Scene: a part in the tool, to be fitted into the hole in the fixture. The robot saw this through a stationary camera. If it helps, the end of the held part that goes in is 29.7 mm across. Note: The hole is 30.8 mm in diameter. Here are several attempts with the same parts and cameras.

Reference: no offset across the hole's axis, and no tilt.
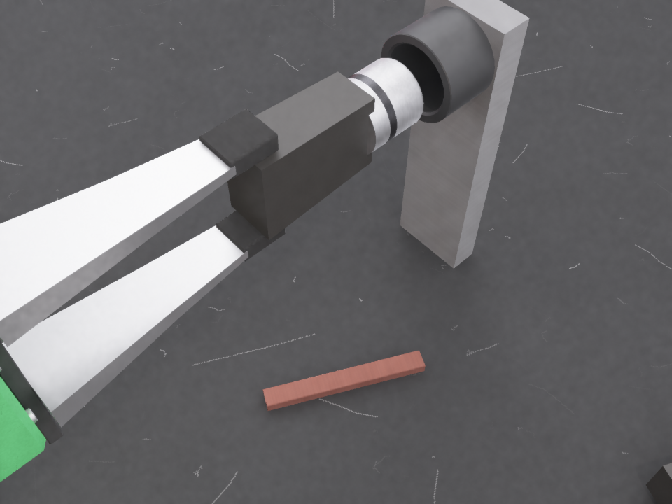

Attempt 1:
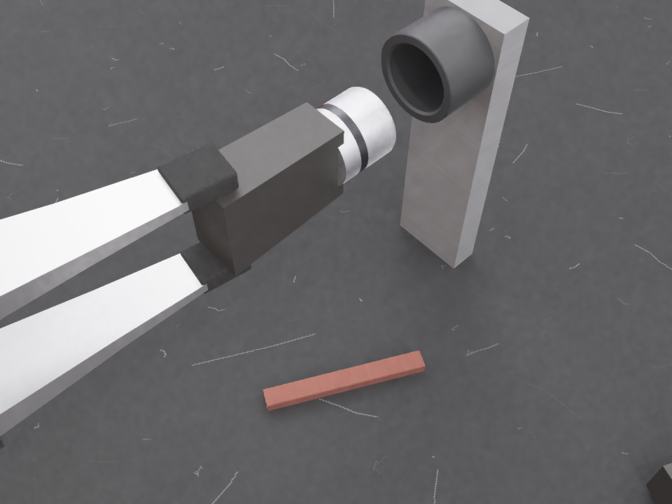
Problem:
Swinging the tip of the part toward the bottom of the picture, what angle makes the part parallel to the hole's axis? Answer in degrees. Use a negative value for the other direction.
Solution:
0
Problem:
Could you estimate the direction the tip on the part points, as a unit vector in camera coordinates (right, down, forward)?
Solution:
[0.74, -0.54, 0.40]
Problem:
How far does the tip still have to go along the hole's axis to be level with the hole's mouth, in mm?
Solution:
29 mm

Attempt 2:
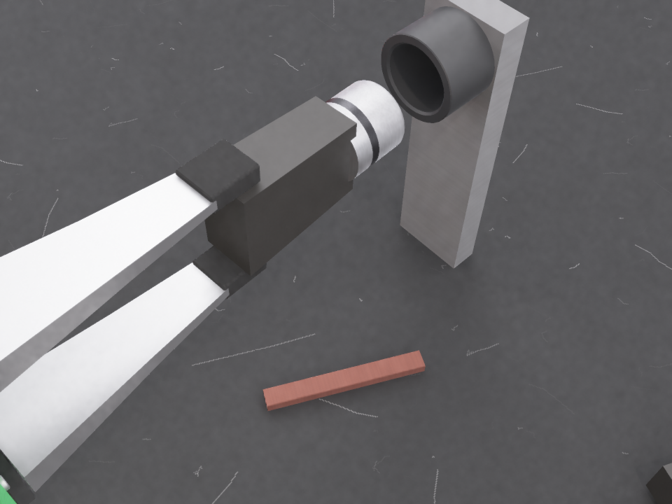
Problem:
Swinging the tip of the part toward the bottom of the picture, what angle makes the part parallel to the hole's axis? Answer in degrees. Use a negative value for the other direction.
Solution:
+2
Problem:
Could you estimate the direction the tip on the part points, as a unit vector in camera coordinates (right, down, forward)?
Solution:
[0.69, -0.56, 0.46]
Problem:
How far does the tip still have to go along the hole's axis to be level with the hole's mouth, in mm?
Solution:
28 mm

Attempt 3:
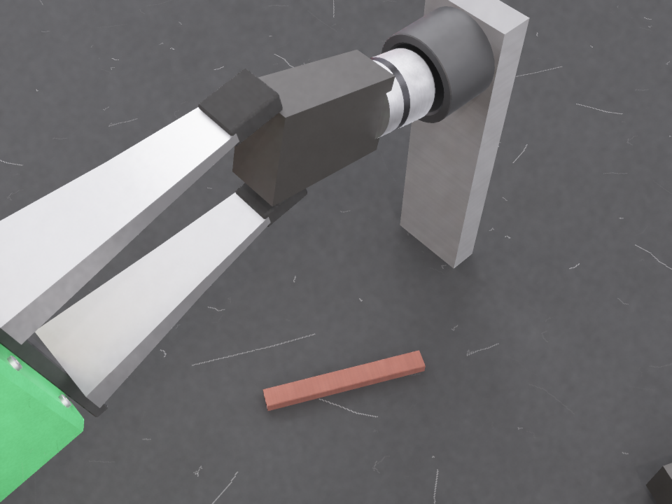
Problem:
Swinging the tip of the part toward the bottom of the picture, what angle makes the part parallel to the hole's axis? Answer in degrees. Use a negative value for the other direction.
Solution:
-7
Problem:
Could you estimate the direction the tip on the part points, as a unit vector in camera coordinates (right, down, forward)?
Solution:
[0.72, -0.40, 0.57]
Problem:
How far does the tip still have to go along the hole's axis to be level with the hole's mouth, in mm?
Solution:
5 mm
